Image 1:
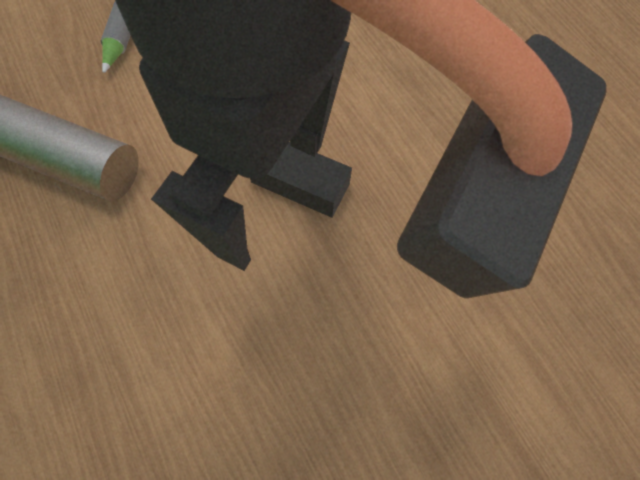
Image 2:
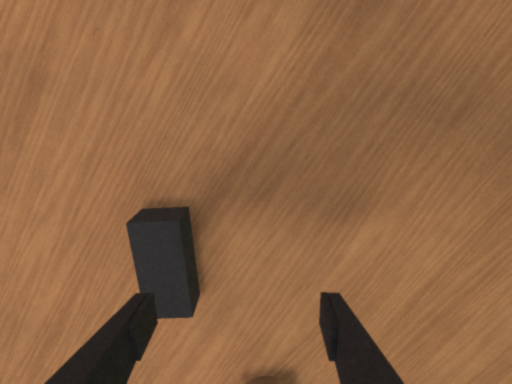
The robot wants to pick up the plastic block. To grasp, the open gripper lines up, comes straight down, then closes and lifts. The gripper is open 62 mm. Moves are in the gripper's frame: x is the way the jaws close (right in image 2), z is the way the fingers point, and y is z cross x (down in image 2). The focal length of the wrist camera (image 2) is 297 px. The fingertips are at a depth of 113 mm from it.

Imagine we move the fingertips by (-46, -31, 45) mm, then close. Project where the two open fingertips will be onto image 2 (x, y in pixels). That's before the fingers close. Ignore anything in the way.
(88, 196) and (212, 194)

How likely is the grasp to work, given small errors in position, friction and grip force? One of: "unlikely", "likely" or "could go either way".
unlikely
